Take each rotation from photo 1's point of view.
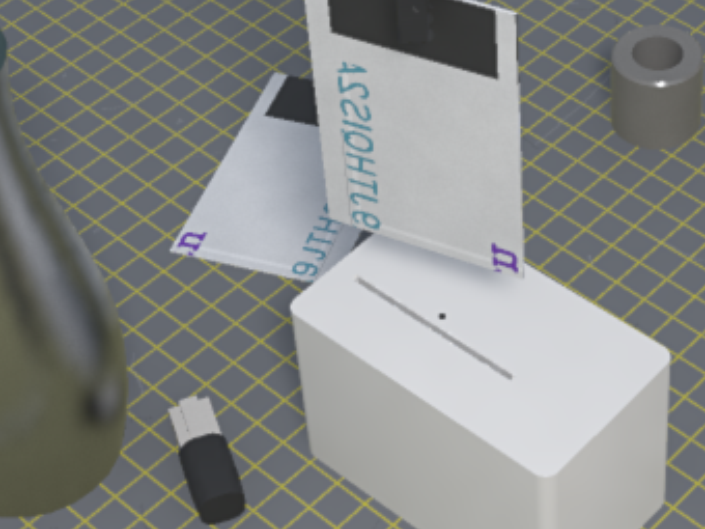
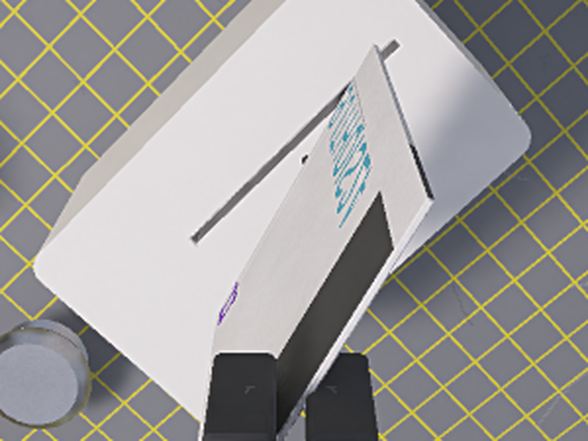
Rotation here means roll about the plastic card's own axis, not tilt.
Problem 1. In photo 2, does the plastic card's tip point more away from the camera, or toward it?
away
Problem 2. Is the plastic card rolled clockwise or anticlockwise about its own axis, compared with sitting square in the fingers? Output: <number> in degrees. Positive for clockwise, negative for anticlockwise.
29
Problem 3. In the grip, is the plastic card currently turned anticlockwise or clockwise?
clockwise
